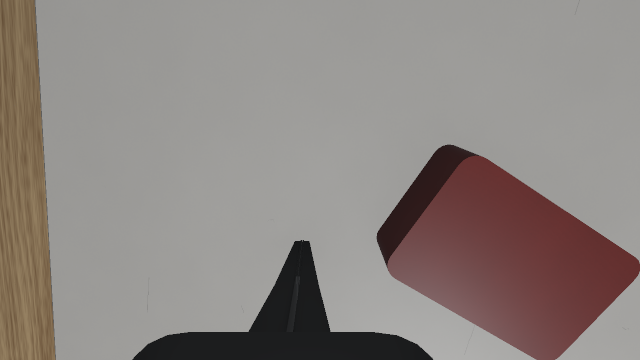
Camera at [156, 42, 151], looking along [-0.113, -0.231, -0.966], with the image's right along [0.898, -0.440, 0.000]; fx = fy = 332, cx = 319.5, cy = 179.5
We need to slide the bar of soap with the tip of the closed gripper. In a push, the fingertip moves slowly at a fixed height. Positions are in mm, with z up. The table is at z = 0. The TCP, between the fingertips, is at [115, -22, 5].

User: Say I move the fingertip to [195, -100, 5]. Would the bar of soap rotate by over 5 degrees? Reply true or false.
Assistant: true

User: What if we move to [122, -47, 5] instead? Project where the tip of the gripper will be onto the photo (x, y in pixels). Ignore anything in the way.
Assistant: [337, 289]
